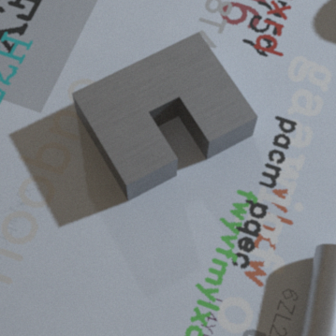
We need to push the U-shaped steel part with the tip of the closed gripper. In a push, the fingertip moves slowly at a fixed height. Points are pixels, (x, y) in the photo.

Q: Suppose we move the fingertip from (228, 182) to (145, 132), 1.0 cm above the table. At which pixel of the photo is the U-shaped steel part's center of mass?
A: (162, 111)

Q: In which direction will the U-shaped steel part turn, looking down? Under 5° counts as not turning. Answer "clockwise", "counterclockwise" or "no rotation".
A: clockwise
